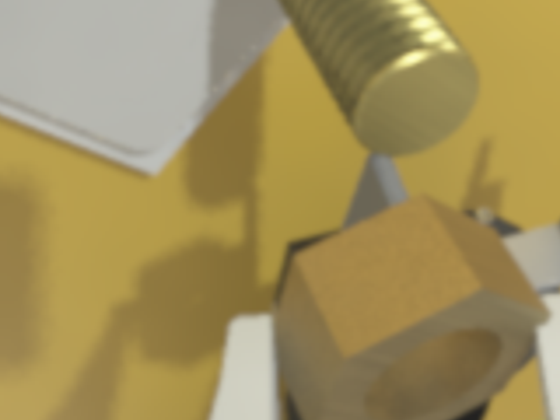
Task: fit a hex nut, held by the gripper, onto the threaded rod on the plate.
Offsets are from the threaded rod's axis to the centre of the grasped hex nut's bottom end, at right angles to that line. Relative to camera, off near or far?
Far

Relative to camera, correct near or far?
Near

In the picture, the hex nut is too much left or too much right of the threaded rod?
Too much left
